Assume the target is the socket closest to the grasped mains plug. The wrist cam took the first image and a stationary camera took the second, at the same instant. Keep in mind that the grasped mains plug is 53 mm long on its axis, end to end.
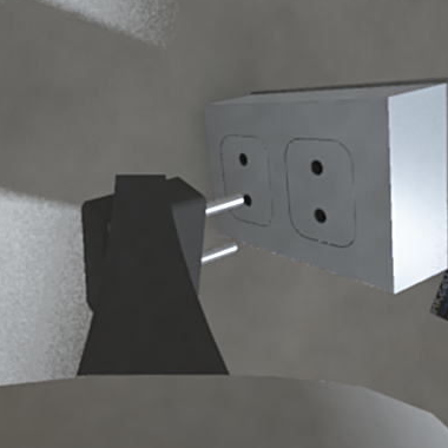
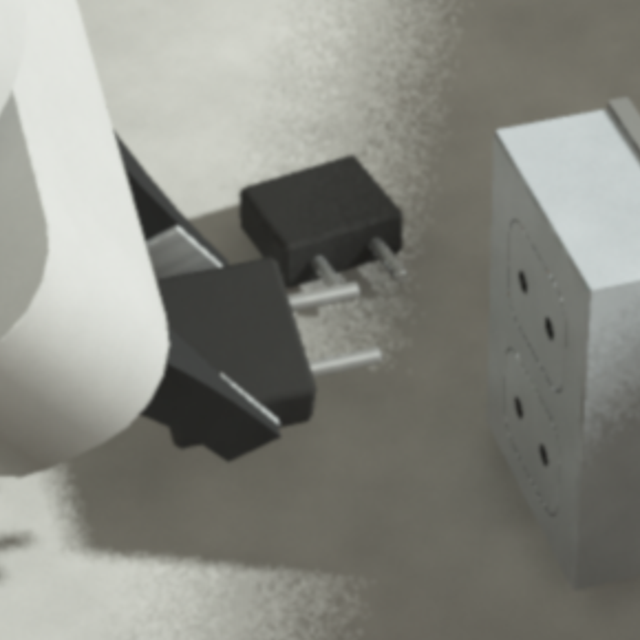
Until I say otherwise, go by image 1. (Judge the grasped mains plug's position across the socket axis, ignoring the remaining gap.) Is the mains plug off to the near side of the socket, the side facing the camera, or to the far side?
near

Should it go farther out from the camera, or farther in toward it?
Farther out from the camera, 5 mm.

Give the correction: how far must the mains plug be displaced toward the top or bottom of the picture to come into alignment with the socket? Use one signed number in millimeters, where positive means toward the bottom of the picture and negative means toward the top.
-1 mm

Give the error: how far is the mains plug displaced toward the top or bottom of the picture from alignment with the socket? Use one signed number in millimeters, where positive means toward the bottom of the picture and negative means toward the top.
+1 mm

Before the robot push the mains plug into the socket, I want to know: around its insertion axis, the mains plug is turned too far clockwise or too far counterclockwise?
Too far clockwise
